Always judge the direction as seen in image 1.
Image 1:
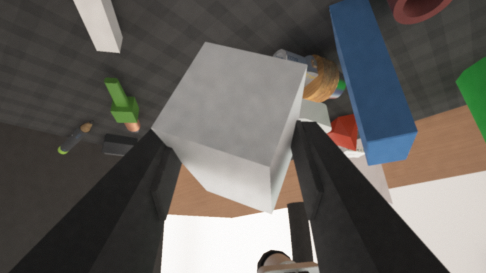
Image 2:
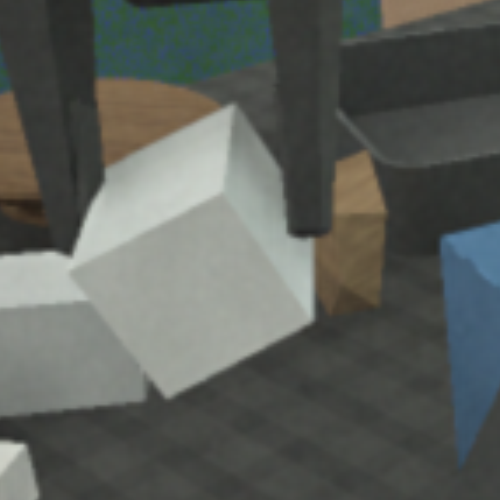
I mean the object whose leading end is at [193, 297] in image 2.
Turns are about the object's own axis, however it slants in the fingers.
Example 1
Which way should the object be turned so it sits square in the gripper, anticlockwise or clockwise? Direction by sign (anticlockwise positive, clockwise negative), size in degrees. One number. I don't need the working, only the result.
+22
